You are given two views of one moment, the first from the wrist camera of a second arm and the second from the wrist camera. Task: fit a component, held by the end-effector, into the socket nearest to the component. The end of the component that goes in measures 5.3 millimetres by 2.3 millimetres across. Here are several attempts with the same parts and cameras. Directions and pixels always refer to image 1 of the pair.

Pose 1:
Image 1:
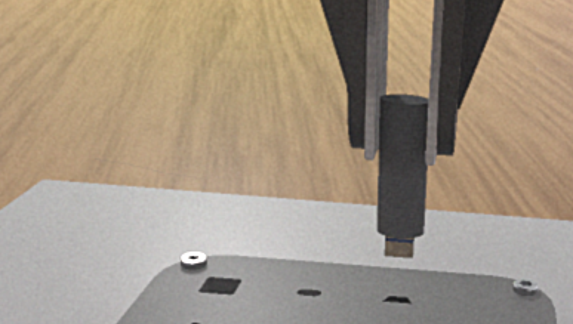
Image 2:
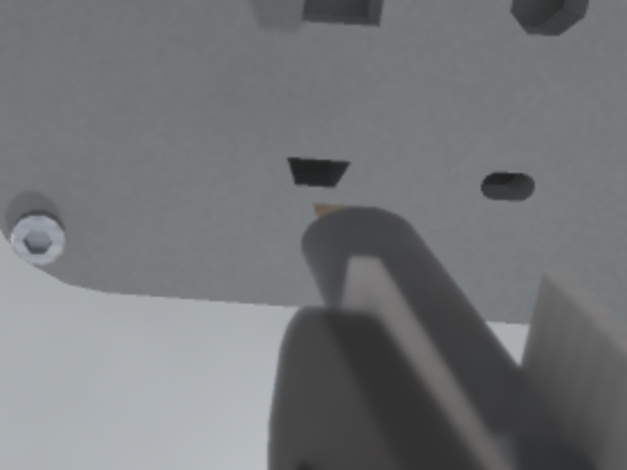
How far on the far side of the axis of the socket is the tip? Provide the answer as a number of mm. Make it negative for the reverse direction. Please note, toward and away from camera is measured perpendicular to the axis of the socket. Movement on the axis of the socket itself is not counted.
0.0

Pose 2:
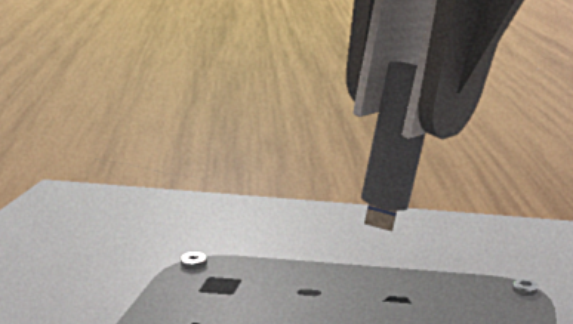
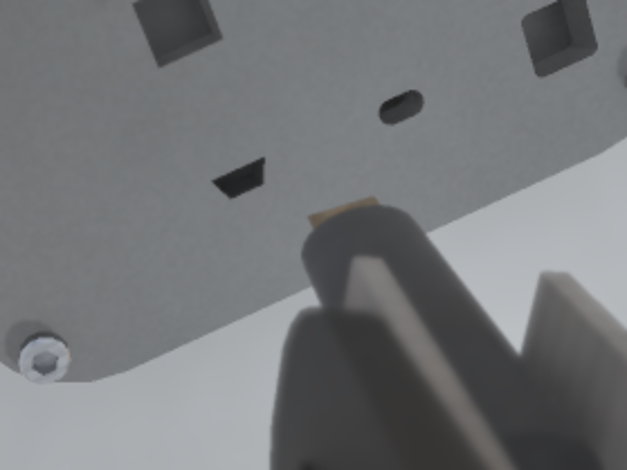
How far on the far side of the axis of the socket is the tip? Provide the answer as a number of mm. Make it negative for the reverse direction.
0.0

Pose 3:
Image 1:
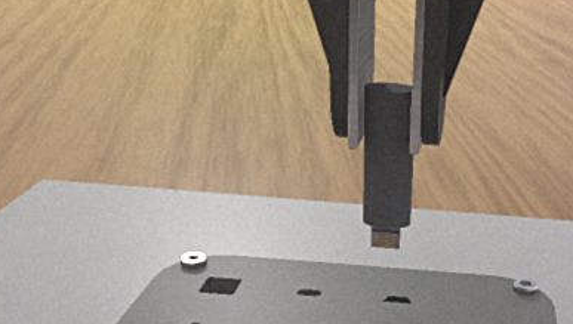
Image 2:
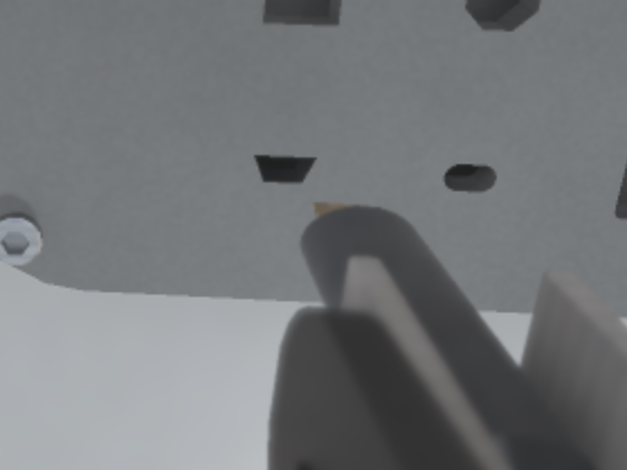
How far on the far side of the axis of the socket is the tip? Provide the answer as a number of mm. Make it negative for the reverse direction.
-0.5
